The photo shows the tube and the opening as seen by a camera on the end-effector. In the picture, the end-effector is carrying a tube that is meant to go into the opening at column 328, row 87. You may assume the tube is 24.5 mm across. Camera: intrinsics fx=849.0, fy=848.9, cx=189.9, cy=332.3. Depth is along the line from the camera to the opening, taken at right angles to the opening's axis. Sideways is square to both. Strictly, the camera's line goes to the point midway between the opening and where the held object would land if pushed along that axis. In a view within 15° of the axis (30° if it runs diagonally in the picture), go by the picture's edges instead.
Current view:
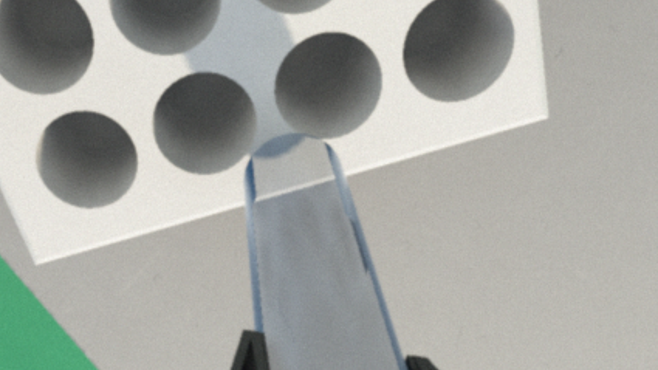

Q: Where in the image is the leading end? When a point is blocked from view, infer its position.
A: x=293, y=179
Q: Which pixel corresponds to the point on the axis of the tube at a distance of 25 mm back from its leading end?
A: x=302, y=226
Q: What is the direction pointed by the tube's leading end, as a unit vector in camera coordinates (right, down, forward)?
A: [0.02, -0.56, 0.82]
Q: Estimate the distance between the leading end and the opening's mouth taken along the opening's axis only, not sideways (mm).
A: 12
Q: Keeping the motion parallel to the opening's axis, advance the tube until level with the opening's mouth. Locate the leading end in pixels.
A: x=288, y=162
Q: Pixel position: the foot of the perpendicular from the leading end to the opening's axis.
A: x=334, y=101
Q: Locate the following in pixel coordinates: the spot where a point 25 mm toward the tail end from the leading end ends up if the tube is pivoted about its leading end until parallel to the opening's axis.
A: x=304, y=221
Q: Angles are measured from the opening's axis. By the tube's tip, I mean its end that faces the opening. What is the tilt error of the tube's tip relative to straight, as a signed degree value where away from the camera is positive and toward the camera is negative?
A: -2°
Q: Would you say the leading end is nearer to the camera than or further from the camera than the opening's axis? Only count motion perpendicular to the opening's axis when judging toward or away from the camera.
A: Further
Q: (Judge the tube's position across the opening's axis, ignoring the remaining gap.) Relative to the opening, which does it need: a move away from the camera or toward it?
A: toward
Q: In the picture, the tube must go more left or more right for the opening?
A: More right
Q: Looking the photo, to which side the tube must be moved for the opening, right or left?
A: Right
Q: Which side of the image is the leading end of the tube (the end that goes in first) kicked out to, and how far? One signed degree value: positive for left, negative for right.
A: -2°
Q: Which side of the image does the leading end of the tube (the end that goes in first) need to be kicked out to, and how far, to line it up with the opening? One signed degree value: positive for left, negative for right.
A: 2°
